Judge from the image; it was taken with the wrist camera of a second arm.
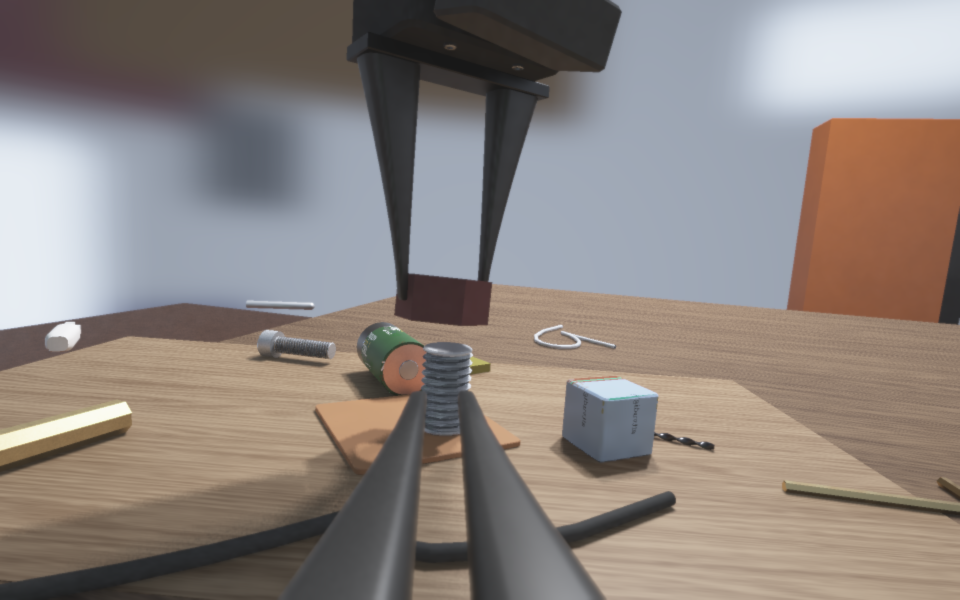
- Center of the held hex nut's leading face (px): [440, 320]
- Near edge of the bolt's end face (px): [448, 352]
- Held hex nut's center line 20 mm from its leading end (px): [445, 278]
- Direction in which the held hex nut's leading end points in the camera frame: [-0.10, 0.99, 0.03]
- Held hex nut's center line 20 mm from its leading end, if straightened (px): [443, 278]
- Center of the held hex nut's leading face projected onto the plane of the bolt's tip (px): [439, 346]
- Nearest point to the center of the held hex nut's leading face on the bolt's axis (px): [449, 320]

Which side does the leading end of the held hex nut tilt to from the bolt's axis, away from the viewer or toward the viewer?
Toward

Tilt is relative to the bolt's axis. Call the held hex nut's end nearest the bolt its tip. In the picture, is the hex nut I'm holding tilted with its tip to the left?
Yes

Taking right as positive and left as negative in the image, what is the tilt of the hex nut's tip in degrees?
-2.7°
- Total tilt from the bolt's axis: 6.3 degrees
